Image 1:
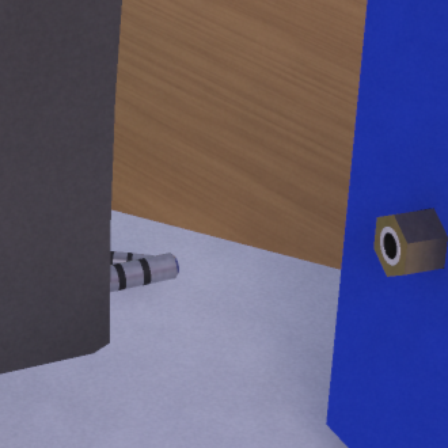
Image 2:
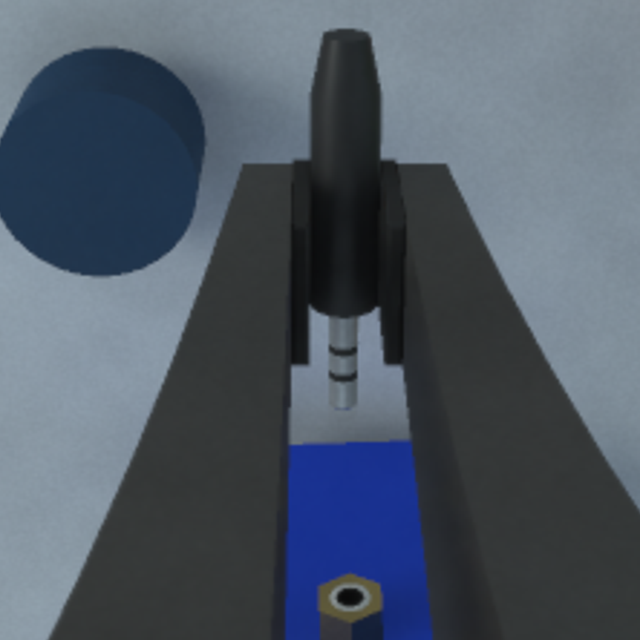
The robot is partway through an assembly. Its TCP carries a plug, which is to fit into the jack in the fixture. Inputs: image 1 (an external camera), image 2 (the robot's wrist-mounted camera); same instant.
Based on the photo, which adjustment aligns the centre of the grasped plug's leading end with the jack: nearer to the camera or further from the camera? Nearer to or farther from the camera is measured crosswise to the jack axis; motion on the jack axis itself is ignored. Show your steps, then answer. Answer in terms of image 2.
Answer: Image 2: tip at (342, 405), jack at (350, 597)
Image 1: tip at (175, 264), jack at (390, 245)
Let g be the gap along the axis, d the offset away from image 2's camera, and s the offset to the right in image 2
s ≈ -0.1 mm
In image 2 it looks 22.8 mm out along the axis: 0.74 g + 0.67 d = 22.8
In image 1 it looks -2.2 mm across the axis (down is positive): 0.86 d - 0.52 s = -2.2
Solving: g = 33.2 mm, d = -2.6 mm
Answer: further
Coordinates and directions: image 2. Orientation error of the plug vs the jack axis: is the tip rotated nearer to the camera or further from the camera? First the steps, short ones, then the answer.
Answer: Tip at (342, 405)
30 mm back along its center line: (345, 177)
If it were straight, that would be at (335, 185)
The difference has a component of 8.5 px further from the camera
At about 3.75 px/mm, that's 8.5 / 3.75 = 2.3 mm
Its back end leans asin(2.3 / 30) = 4° that way, so its tip points nearer to the camera
Answer: nearer
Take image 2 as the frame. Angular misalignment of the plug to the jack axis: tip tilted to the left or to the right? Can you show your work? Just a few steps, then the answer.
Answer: Tip at (342, 405)
30 mm back along its center line: (345, 177)
If it were straight, that would be at (335, 185)
The difference has a component of 10.5 px to the right
At about 8.82 px/mm, that's 10.5 / 8.82 = 1.2 mm
Its back end leans asin(1.2 / 30) = 2° that way, so its tip points to the left
Answer: left
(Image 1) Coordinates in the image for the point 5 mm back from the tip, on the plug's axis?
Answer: (140, 272)
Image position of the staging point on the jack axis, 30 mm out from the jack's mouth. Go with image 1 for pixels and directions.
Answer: (194, 278)
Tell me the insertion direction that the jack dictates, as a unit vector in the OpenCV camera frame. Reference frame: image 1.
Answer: [0.93, -0.12, 0.35]
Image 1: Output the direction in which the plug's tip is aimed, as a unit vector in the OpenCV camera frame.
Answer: [0.94, -0.17, 0.28]
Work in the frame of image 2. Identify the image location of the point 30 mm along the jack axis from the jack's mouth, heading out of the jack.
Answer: (343, 413)
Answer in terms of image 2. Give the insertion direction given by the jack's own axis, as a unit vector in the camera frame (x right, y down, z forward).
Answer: [0.04, 0.89, 0.45]
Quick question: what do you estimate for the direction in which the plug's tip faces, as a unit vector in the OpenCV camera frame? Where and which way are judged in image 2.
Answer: [0.00, 0.92, 0.38]
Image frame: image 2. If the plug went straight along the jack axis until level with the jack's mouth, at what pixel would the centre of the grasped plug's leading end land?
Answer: (350, 610)
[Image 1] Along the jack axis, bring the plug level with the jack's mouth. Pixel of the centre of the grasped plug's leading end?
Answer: (392, 229)
